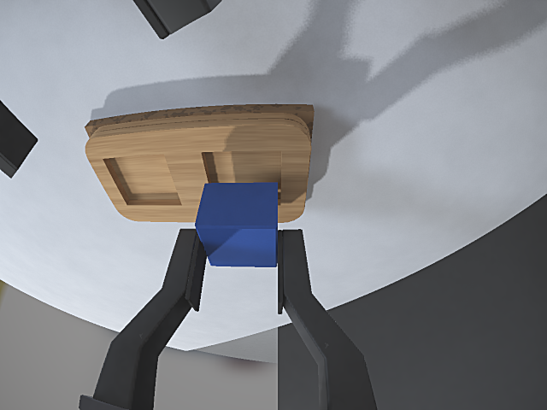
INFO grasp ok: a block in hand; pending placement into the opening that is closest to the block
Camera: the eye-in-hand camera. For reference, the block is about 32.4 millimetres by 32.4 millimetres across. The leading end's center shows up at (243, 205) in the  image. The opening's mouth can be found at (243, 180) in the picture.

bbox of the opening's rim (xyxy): [201, 150, 281, 205]
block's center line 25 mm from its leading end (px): (239, 249)
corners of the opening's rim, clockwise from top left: (201, 152), (281, 150), (280, 205), (213, 205)
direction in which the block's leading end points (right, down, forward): [0.00, -0.76, 0.65]
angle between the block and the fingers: 0.0°
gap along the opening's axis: 8 mm
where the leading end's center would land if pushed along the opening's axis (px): (245, 193)
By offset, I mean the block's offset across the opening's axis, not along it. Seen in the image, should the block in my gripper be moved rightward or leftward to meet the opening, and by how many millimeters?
Leftward, 1 mm
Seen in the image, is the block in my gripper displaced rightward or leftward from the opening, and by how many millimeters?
Rightward, 1 mm
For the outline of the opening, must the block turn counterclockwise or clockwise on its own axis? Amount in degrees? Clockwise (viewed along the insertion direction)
0.0°
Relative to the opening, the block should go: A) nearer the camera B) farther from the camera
A
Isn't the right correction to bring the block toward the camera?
Yes
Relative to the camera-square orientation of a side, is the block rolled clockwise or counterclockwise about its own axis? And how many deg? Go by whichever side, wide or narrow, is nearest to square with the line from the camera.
counterclockwise, 9.1°
